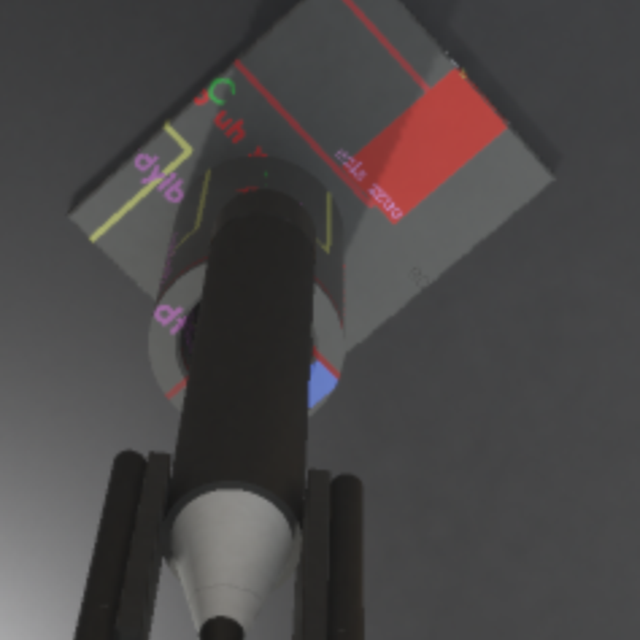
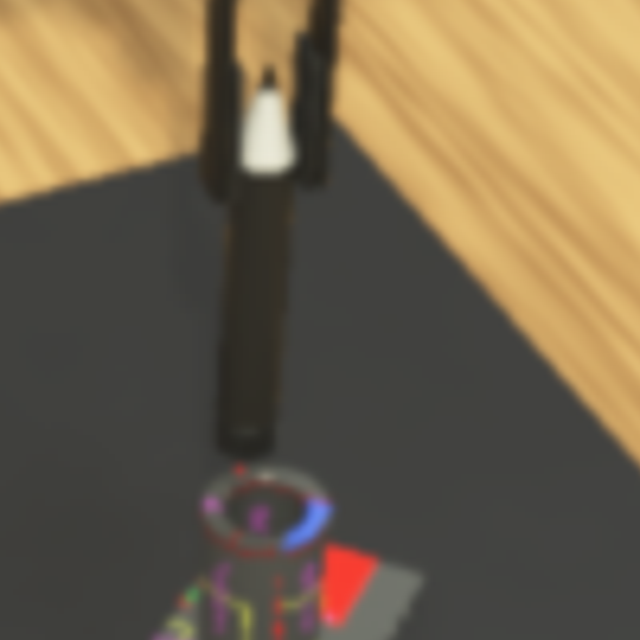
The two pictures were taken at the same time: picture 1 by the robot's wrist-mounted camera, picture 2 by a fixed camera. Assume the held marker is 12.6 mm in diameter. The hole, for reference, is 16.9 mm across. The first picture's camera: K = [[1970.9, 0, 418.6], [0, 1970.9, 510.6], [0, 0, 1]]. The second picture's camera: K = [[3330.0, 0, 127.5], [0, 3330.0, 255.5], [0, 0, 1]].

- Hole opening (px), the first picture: [246, 348]
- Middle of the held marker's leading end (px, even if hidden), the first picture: [264, 235]
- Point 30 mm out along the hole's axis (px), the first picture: [234, 451]
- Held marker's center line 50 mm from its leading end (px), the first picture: [244, 424]
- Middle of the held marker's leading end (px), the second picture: [245, 443]
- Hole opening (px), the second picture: [266, 506]
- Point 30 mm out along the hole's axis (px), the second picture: [272, 387]
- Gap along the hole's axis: 2.7 mm
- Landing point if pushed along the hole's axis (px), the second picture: [244, 453]
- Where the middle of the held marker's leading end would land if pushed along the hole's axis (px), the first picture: [265, 227]

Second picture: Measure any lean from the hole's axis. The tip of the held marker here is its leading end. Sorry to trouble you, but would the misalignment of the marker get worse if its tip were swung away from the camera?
Yes

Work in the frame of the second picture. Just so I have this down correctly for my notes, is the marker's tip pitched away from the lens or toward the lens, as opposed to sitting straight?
Away

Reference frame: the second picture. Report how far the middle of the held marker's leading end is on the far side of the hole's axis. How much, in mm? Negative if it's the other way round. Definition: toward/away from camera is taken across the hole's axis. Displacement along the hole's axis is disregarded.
+15.4

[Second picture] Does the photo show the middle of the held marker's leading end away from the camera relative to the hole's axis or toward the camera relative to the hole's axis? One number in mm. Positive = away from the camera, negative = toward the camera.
+15.4

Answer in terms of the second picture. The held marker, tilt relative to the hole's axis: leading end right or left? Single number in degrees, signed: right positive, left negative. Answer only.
-1

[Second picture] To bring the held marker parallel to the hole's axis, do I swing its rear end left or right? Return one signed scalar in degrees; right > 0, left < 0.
-1
